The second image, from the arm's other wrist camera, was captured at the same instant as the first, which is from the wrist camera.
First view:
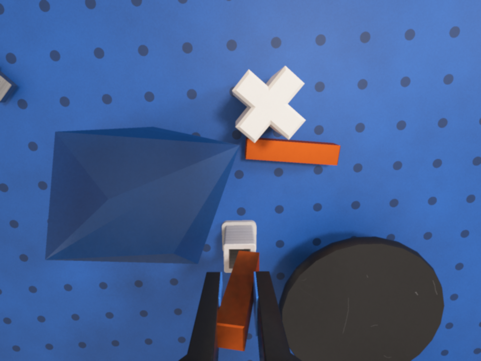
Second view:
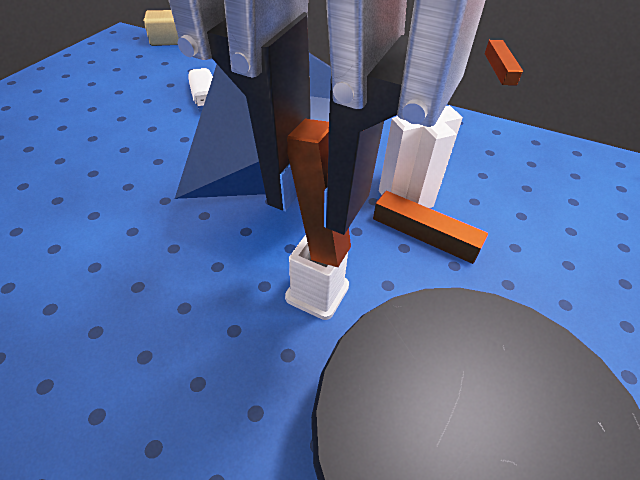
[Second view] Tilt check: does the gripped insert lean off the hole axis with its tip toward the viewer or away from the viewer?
toward
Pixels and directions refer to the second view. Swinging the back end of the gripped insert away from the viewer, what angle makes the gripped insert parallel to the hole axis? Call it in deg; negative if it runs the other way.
-4
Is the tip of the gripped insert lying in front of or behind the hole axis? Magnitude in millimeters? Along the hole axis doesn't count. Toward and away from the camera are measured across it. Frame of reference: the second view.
2 mm in front
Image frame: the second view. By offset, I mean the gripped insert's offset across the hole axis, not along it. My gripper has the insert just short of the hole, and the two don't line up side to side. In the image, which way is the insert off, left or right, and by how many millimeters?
Right, 4 mm
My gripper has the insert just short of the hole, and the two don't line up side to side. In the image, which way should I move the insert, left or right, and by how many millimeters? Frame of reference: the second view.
Left, 4 mm
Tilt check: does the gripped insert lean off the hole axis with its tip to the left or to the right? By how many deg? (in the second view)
10° right
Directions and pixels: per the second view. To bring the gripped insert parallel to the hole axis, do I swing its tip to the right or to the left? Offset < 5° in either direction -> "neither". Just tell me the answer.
left
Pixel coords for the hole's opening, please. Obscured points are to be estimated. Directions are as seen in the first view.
(239, 258)
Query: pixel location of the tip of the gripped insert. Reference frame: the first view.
(249, 260)
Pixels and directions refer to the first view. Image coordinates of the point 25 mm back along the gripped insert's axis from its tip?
(241, 291)
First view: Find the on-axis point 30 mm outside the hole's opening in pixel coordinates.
(240, 297)
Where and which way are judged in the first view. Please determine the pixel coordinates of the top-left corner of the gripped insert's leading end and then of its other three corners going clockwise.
(239, 251), (258, 252), (258, 269), (240, 267)
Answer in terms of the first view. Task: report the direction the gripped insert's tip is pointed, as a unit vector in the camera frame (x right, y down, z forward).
[0.18, -0.27, 0.95]
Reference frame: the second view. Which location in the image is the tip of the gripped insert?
(331, 254)
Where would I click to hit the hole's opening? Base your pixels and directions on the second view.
(319, 250)
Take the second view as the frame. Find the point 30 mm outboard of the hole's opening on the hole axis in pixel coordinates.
(322, 188)
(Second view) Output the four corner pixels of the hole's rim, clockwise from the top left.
(312, 235), (340, 246), (326, 267), (298, 255)
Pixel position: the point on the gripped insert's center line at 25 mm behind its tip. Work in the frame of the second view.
(322, 199)
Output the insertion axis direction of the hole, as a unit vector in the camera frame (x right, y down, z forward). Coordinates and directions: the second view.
[-0.03, 0.67, 0.74]
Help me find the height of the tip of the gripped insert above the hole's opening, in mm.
1
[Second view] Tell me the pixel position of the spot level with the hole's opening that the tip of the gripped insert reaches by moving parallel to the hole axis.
(331, 256)
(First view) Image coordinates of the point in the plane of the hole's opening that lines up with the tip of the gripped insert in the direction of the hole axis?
(249, 259)
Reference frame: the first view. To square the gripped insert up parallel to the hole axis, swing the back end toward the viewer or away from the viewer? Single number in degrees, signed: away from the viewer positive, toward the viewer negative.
0
